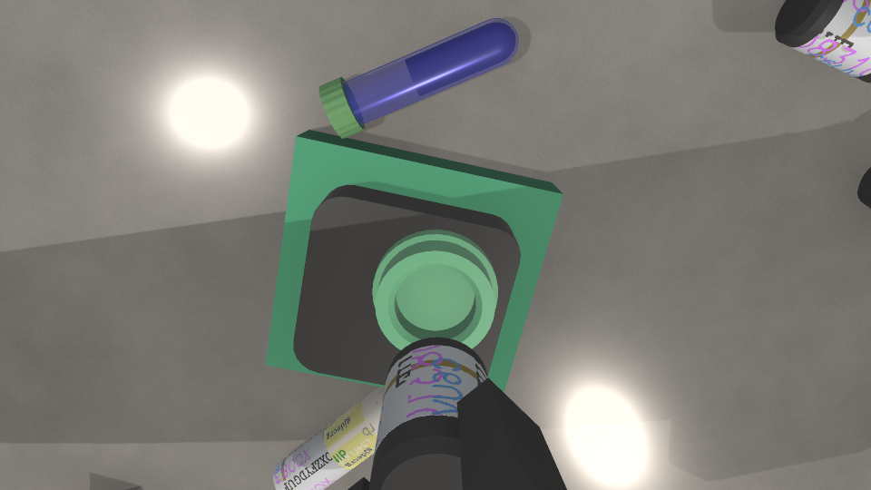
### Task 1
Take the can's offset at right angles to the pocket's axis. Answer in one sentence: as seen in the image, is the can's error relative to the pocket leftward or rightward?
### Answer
Its error is rightward.
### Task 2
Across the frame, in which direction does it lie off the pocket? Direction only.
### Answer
right
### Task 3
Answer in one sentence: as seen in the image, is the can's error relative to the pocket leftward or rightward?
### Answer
Its error is rightward.
